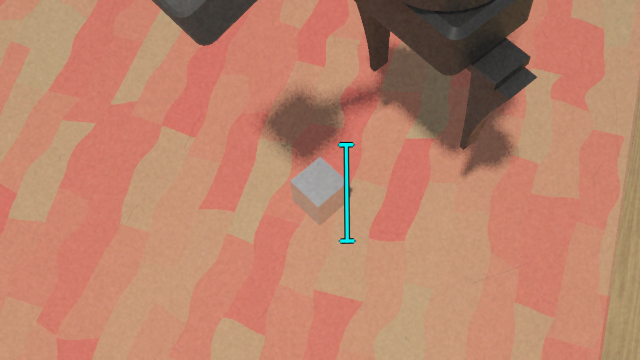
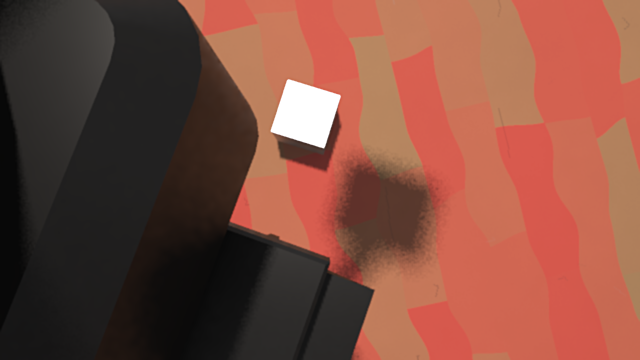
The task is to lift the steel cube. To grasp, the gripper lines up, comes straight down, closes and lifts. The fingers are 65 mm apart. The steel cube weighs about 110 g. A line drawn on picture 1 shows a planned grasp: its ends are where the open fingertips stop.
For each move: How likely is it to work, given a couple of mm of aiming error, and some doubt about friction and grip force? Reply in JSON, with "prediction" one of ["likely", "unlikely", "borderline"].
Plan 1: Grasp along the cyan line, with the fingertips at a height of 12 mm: {"prediction": "unlikely"}
